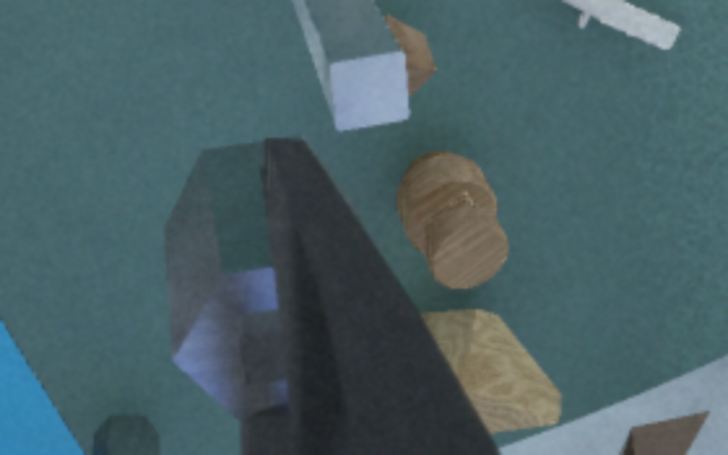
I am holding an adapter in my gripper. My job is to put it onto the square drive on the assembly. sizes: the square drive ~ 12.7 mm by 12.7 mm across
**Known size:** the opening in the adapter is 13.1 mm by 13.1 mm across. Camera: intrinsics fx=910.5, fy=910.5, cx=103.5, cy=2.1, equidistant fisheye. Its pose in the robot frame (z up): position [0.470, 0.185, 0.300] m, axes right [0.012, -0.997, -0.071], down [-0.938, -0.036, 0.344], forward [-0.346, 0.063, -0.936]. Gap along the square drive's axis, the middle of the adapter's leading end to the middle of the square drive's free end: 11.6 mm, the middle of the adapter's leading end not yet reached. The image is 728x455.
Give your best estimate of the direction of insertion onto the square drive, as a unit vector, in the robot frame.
[0.00, 0.00, -1.00]
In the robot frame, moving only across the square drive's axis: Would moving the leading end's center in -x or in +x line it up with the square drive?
+x
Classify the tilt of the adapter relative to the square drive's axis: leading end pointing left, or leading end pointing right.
left
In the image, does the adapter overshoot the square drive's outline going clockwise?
Yes.
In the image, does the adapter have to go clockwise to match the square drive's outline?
No.
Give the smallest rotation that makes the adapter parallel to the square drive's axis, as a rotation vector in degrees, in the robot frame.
[-3, 0, 0]
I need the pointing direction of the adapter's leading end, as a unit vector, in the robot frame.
[0.00, 0.06, -1.00]
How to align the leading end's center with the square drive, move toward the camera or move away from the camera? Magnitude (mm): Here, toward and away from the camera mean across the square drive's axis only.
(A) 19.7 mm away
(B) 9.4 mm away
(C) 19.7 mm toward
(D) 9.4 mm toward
D
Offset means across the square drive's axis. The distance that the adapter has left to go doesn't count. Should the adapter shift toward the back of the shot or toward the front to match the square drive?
Toward the front
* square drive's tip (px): [370, 92]
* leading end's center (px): [258, 213]
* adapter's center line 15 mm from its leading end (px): [272, 269]
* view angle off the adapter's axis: 35 degrees
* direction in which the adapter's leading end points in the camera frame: [0.01, -0.35, 0.94]
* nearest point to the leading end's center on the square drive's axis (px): [384, 124]
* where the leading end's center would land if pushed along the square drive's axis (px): [253, 176]
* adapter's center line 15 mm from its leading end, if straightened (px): [266, 269]
